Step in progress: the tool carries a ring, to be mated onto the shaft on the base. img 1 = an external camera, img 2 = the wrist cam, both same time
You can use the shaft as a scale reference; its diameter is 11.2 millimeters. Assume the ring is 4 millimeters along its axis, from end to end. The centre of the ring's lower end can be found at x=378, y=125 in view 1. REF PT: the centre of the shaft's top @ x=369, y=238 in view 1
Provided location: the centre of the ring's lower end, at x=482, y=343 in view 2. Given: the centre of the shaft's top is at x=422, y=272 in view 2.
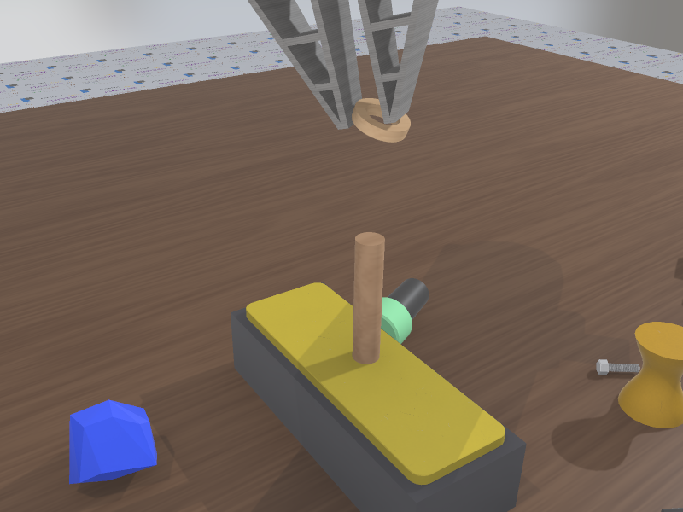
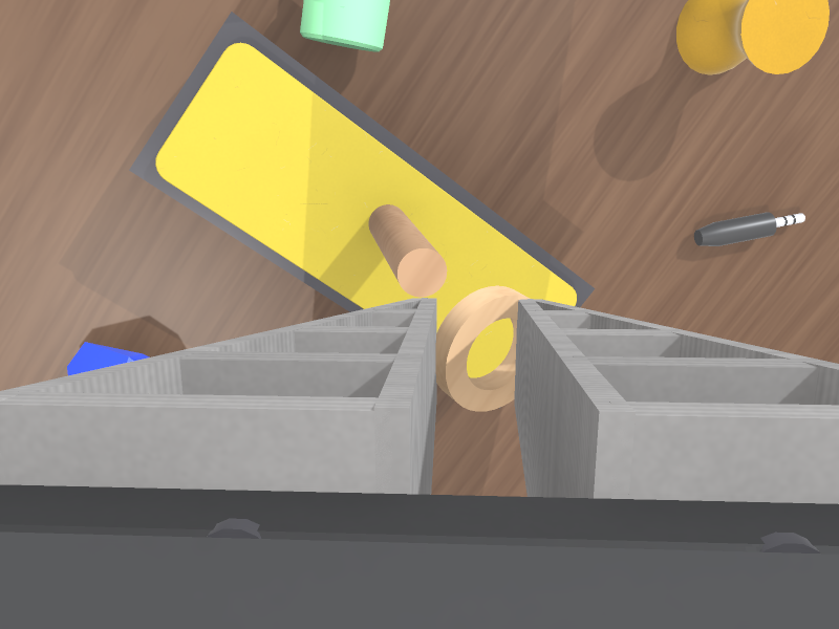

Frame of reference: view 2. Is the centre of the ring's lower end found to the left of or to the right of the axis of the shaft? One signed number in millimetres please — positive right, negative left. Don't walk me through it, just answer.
1.7
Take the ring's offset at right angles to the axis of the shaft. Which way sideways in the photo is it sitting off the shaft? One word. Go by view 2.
right
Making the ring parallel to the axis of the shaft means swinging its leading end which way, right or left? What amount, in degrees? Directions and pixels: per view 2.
20.3 degrees right
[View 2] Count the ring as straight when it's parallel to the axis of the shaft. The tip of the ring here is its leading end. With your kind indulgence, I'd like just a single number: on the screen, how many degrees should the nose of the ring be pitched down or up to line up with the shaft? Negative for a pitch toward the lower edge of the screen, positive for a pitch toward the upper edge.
-5.4°
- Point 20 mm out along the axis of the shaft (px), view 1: x=371, y=189
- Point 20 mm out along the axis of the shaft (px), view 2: x=441, y=300
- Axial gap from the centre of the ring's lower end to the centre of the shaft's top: 44.0 mm
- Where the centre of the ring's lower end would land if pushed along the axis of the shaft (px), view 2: x=429, y=271
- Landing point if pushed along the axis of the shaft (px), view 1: x=374, y=239
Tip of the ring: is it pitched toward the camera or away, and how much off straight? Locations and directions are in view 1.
Away, 11.2°
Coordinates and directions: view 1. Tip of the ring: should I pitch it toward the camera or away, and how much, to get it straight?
Toward, 11.2°
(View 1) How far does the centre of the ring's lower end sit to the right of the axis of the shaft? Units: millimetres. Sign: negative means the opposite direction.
1.6
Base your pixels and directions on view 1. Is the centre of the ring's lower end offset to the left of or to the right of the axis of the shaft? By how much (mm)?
1.6 mm right
